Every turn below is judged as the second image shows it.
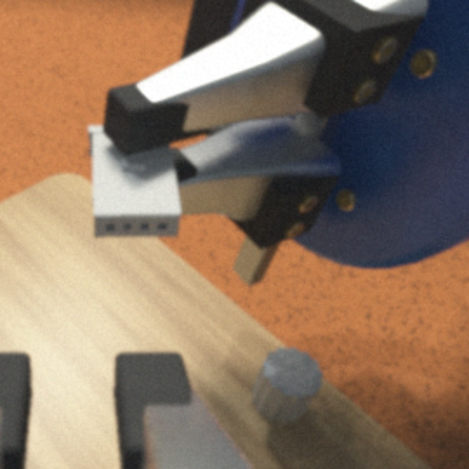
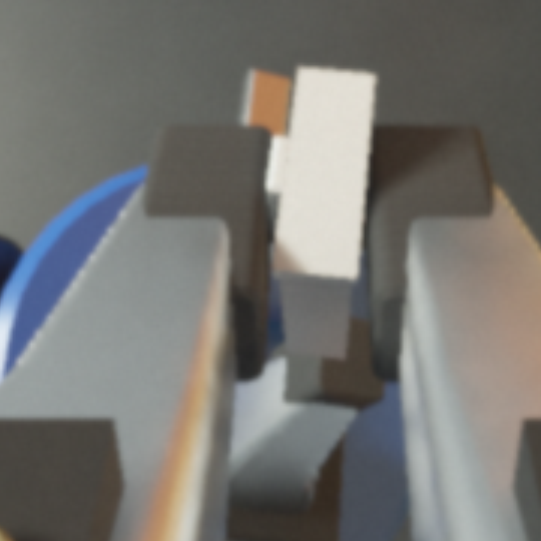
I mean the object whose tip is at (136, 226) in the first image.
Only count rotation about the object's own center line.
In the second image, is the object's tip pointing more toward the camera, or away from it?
Away

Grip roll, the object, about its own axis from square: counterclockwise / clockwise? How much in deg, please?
6° clockwise

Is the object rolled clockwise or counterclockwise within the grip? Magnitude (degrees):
6° clockwise

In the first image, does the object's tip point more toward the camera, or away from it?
Toward
